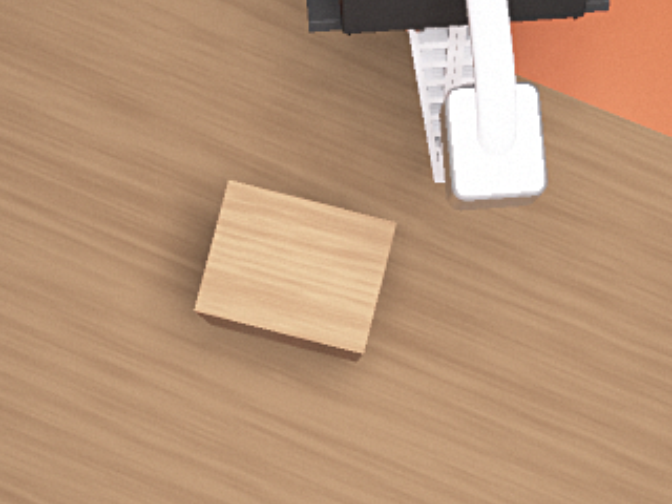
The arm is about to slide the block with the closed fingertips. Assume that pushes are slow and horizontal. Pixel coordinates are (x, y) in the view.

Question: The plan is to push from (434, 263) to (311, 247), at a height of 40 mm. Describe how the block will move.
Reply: It slides, and turns counterclockwise by about 35° (seen from above).
